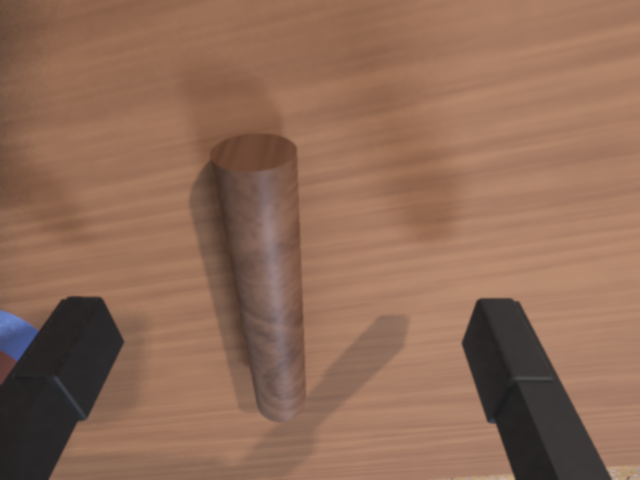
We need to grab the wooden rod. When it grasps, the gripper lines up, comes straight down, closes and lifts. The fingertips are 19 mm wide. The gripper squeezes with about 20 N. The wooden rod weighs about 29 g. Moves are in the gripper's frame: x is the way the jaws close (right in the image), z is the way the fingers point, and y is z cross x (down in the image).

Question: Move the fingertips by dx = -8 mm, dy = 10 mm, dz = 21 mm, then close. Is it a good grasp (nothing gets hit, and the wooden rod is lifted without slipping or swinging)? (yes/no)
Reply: yes
